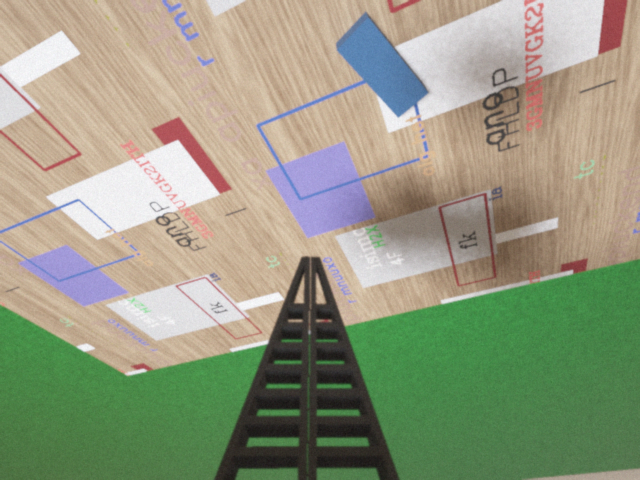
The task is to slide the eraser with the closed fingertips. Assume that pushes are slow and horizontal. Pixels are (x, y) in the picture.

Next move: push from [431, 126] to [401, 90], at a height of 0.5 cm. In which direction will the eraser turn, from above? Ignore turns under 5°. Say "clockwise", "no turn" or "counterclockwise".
no turn
